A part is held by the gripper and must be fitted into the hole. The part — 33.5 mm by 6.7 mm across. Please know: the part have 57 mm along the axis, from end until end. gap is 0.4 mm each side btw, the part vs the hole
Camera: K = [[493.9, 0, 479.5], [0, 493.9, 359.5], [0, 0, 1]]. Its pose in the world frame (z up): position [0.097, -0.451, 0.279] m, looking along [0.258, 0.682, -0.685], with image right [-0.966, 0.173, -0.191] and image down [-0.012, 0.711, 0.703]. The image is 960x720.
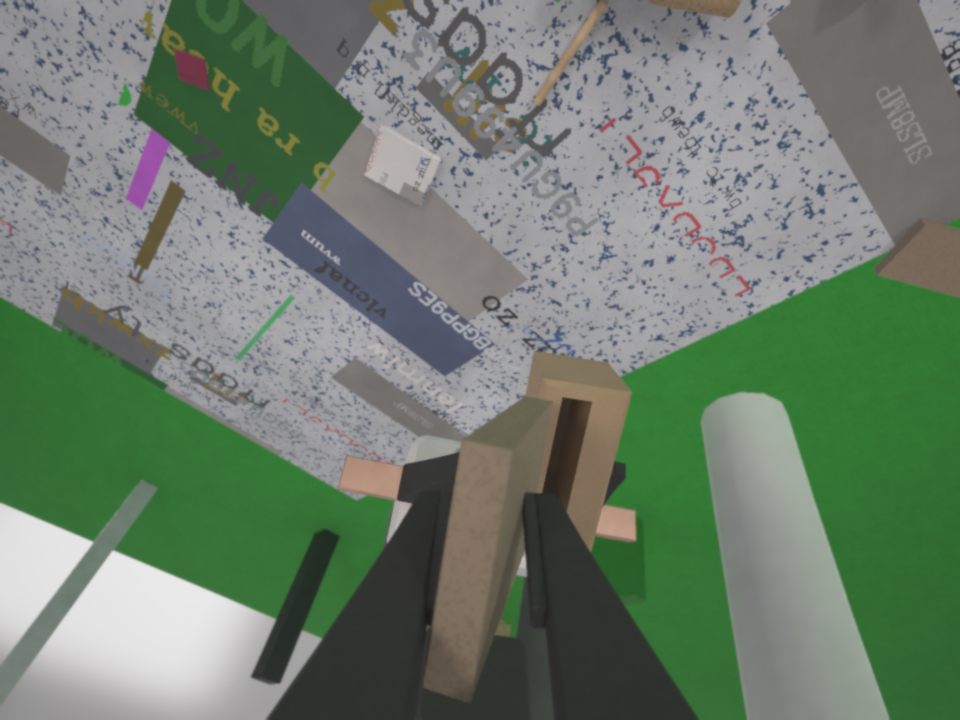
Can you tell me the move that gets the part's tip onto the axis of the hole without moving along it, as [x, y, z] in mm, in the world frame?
[-9.4, 3.7, -0.5]
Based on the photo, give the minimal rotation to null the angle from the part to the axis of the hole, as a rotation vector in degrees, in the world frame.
[-14, -8, -8]
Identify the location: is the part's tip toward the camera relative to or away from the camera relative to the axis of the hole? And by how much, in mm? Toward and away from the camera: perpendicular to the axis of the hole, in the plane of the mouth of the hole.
toward, 4.6 mm
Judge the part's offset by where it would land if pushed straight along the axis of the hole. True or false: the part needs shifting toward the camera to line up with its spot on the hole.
False
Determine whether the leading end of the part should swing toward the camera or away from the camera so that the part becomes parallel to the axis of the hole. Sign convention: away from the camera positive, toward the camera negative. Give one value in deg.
-17
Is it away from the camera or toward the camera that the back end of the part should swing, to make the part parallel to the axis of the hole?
away
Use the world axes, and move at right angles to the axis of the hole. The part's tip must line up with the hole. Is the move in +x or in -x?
-x
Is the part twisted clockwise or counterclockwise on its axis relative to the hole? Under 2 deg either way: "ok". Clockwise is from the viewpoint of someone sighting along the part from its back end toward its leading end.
ok
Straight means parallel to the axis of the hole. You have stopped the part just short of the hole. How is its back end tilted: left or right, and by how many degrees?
Left, 9°
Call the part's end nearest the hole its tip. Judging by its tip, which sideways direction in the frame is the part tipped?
Right
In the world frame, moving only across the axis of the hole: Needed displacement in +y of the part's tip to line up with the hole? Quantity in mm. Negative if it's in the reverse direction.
3.7
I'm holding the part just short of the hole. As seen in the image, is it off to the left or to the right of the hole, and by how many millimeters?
To the left, 9.0 mm
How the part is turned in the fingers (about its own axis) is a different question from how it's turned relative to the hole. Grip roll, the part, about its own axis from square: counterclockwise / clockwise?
clockwise
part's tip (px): [527, 467]
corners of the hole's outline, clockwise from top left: [562, 397], [592, 401], [564, 521], [536, 517]
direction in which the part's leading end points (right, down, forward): [0.23, -0.03, 0.97]
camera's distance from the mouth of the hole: 13.0 cm
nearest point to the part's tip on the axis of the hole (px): [567, 476]
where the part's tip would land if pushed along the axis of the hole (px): [525, 452]
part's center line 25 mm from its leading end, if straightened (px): [536, 530]
